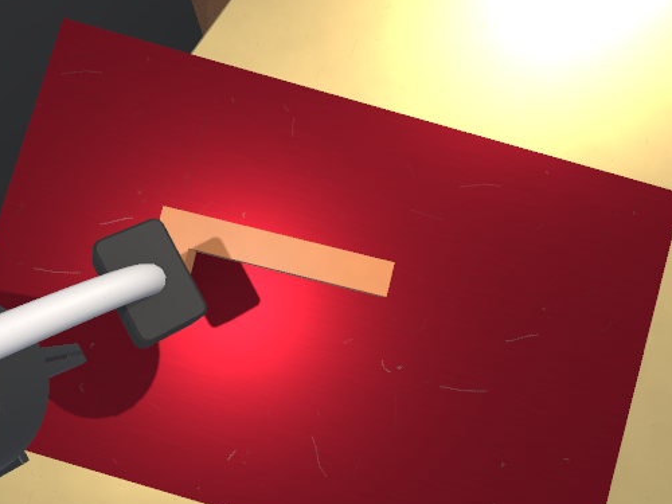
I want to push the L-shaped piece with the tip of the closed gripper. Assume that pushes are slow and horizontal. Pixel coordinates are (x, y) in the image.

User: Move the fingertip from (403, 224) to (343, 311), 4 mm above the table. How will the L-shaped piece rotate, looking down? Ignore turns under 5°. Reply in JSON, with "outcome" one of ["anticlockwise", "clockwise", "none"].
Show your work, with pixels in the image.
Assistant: In the image, it goes mostly down.
The center of mass is at (246, 261).
The push's line passes right of the center of mass.
Pushing down, right of the center of mass, turns it clockwise.
Answer: {"outcome": "clockwise"}
